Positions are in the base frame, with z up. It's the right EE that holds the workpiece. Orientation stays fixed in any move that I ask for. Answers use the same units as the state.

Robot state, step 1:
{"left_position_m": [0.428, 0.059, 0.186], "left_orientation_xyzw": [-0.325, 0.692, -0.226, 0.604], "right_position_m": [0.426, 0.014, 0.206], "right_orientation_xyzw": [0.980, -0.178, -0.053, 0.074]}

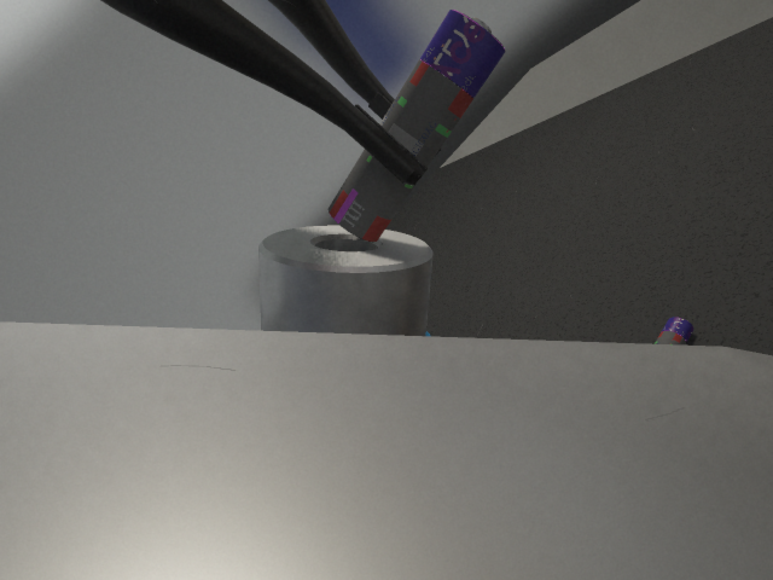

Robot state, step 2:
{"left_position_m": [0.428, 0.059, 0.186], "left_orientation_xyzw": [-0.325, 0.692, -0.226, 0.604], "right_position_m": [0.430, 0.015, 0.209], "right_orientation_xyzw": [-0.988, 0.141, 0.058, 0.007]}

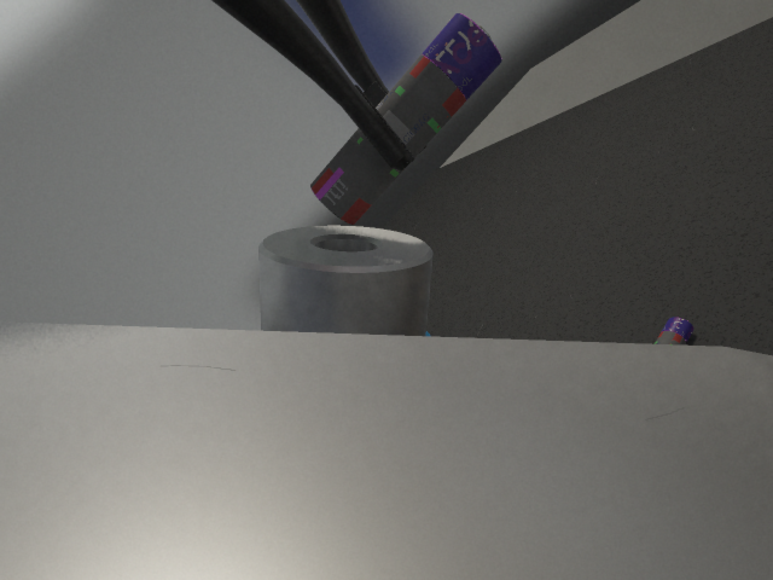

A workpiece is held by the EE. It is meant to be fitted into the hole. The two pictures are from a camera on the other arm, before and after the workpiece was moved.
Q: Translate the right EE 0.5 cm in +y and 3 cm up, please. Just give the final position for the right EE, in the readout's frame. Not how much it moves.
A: [0.430, 0.020, 0.239]
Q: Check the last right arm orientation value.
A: [-0.988, 0.141, 0.058, 0.007]
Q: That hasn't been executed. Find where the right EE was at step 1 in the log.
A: [0.426, 0.014, 0.206]
